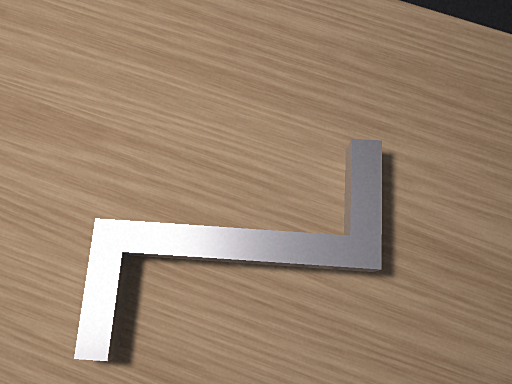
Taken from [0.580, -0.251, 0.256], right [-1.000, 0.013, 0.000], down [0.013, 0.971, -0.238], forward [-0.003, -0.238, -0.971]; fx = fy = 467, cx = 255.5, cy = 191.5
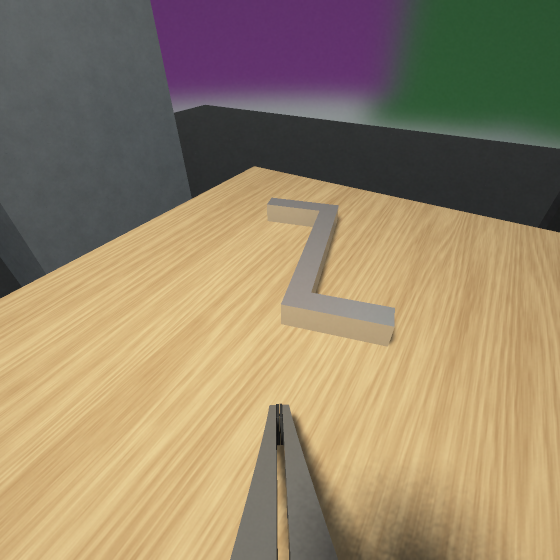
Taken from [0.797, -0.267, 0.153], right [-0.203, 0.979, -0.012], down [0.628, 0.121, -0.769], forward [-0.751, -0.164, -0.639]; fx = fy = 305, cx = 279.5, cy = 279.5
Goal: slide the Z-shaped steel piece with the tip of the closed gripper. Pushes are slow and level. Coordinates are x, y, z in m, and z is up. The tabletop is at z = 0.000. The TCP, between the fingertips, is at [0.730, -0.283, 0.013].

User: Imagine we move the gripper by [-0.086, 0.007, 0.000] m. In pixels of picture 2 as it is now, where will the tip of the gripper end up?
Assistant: [316, 295]

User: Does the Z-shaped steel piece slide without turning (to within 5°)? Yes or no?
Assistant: Yes

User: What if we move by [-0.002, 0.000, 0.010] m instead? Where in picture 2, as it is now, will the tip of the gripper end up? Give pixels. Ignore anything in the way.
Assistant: [280, 402]
